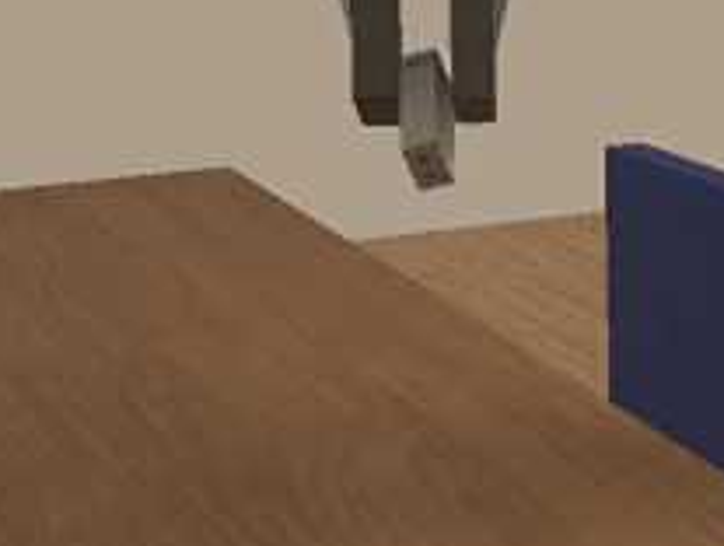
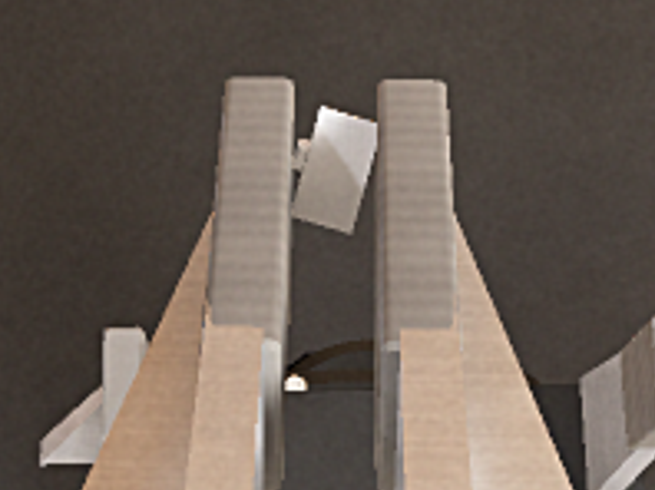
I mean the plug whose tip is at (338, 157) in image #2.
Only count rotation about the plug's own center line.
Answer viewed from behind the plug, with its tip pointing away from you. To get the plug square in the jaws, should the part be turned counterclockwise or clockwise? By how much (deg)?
Counterclockwise, 15°

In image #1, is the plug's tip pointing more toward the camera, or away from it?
Toward

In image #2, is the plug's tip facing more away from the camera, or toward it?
Away
